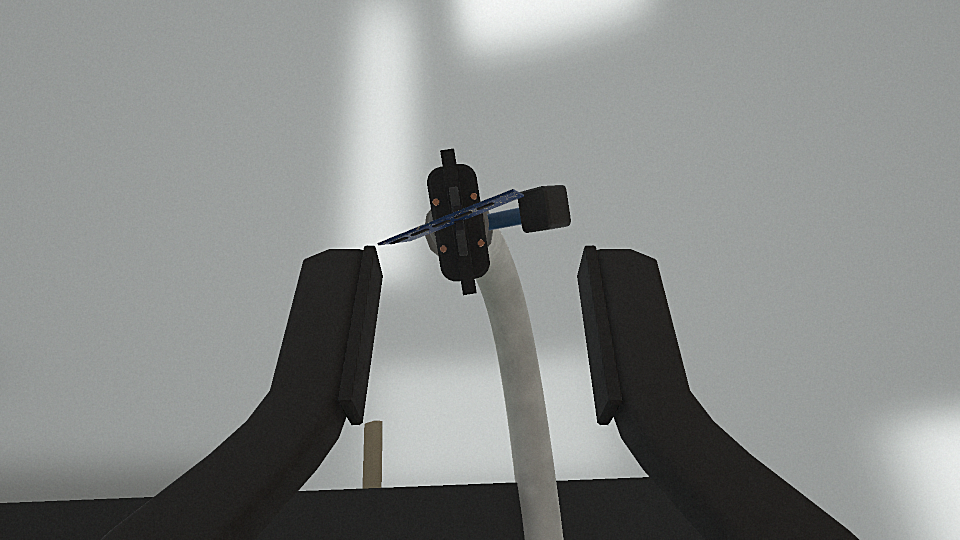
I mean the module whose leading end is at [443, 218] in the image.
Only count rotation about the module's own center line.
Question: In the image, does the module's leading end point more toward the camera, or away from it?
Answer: Toward
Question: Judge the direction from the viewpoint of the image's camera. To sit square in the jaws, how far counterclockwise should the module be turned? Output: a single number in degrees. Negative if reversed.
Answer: -11.7
